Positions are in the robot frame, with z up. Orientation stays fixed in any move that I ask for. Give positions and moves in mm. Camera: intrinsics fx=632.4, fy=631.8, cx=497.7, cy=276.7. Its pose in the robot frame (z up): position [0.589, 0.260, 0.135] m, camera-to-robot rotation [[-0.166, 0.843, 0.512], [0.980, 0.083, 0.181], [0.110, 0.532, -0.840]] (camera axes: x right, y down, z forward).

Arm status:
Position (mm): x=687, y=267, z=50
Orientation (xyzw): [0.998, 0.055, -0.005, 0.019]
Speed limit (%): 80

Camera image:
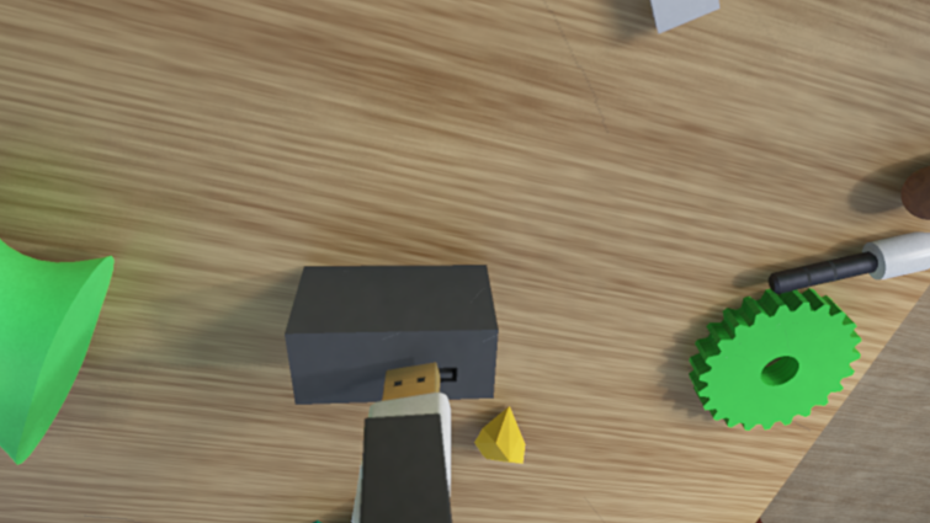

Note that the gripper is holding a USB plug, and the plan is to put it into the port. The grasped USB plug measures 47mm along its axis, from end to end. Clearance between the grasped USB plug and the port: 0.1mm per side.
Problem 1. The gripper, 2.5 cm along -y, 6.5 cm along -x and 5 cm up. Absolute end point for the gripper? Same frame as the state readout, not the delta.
x=622, y=242, z=100

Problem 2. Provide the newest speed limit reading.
80%
